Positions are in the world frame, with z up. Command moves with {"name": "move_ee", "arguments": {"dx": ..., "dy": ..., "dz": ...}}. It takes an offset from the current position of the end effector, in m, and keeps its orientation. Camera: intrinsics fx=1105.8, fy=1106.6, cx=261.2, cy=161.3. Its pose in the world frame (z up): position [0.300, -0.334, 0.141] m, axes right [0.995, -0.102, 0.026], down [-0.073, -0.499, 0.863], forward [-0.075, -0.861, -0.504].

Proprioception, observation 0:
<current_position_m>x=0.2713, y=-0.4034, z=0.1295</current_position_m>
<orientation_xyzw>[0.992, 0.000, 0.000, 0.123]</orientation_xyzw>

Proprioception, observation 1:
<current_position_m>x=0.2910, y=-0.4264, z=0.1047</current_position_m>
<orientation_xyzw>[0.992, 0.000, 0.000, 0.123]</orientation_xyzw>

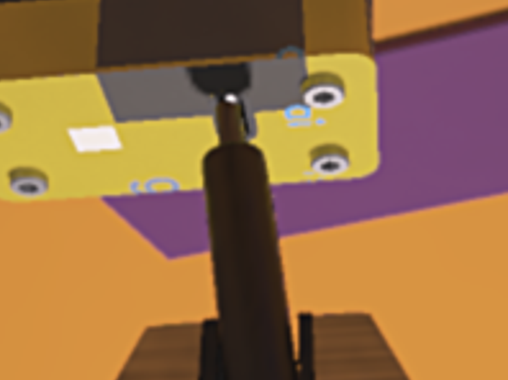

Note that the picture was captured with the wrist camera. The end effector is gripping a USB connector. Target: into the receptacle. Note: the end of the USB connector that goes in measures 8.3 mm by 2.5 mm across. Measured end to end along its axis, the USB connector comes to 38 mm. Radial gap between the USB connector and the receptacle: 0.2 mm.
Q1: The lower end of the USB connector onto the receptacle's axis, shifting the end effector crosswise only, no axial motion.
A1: {"name": "move_ee", "arguments": {"dx": -0.0002, "dy": -0.0050, "dz": 0.0000}}
